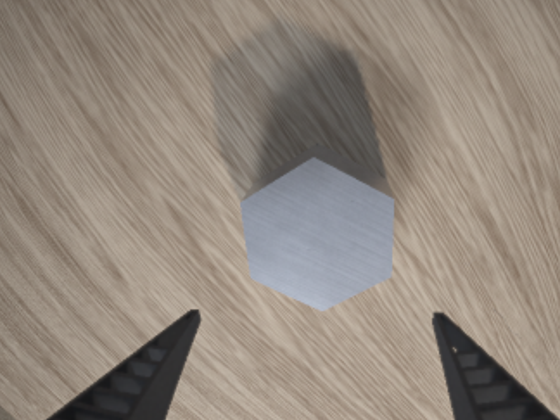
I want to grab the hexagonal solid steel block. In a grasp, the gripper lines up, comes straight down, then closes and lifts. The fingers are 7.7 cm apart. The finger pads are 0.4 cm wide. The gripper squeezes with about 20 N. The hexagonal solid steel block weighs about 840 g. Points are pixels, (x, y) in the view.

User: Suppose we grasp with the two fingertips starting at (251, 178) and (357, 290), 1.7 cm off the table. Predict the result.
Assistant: It's held firmly, and lifts cleanly.
